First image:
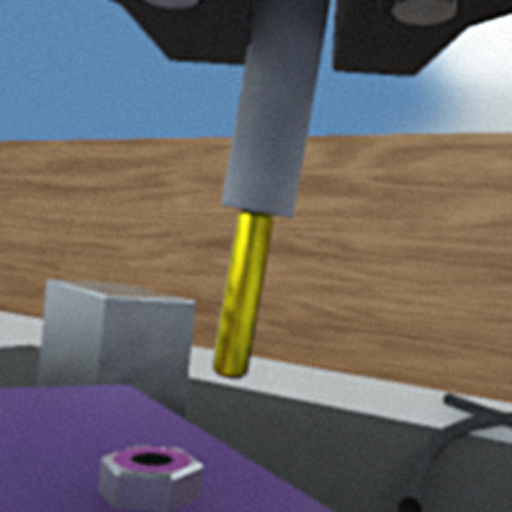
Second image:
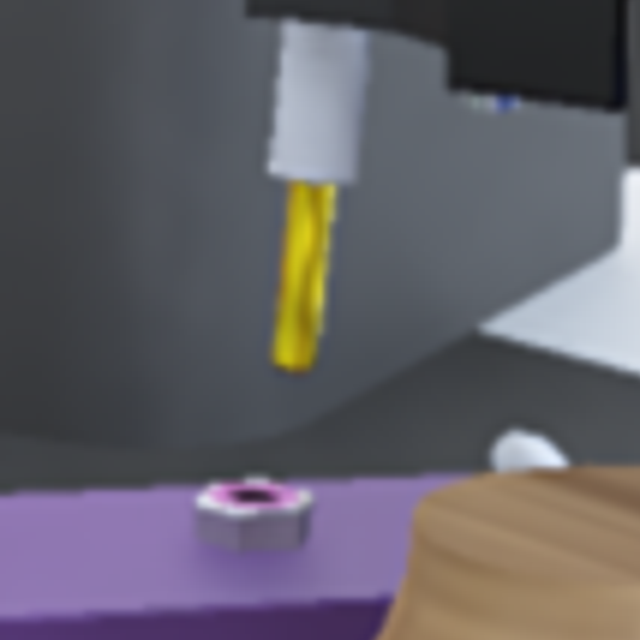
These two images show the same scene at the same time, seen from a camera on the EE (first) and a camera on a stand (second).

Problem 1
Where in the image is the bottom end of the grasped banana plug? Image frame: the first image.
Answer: [229, 375]

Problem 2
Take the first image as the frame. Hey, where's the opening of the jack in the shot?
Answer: [152, 459]

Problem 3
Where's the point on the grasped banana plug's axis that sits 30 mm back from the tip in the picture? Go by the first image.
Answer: [276, 99]

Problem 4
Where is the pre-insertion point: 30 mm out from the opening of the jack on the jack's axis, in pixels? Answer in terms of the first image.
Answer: [178, 187]

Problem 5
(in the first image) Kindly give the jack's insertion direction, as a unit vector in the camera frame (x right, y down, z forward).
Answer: [-0.10, 1.00, 0.00]

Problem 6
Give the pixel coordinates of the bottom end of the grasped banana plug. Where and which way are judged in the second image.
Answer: [292, 369]

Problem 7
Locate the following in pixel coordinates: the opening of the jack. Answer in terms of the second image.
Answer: [254, 496]

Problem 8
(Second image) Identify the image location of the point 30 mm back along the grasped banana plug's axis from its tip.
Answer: [326, 43]

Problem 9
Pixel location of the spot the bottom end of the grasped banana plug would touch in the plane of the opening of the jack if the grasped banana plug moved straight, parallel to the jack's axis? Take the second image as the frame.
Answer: [288, 477]

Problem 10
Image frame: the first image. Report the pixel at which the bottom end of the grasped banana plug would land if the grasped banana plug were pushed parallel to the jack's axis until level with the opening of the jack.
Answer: [220, 468]

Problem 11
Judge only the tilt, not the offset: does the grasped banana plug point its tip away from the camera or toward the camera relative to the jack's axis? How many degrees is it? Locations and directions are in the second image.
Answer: Toward, 4°

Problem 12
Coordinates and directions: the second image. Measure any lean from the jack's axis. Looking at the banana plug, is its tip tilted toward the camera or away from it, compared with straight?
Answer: toward

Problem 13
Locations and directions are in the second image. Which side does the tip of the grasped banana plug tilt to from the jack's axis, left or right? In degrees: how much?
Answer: Left, 4°

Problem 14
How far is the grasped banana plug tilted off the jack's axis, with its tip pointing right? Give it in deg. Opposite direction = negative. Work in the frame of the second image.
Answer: -4

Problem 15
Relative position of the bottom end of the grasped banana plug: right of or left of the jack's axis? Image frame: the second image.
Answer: Right

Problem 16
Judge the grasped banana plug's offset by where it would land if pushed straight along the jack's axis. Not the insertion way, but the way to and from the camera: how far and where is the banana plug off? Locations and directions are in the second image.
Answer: 7 mm too far from the camera

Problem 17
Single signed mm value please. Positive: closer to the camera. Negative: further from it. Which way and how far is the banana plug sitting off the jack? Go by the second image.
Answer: -7

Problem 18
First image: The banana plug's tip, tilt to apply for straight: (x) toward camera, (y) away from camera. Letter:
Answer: x

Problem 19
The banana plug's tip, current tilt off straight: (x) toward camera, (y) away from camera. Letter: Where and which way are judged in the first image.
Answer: y

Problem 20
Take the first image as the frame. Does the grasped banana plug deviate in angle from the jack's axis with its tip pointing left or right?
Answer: Left

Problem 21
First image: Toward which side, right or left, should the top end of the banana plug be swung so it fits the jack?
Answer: left
